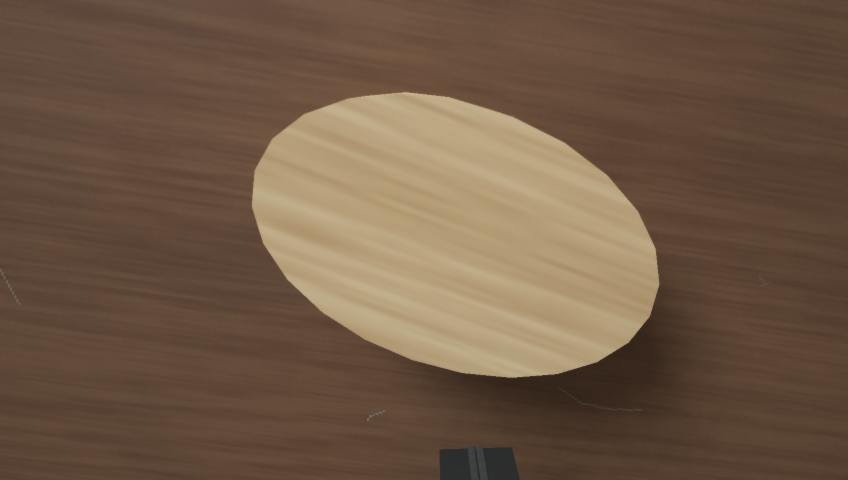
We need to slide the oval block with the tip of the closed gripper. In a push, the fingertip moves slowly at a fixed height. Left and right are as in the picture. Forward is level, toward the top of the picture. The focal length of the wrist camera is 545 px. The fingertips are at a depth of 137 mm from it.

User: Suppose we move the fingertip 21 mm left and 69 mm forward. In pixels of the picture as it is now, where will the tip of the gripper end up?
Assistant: (388, 200)

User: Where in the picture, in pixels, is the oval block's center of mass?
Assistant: (454, 225)

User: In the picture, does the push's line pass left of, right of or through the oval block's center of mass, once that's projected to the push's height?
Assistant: Left of it

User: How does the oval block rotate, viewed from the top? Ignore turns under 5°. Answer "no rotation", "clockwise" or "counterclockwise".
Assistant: clockwise
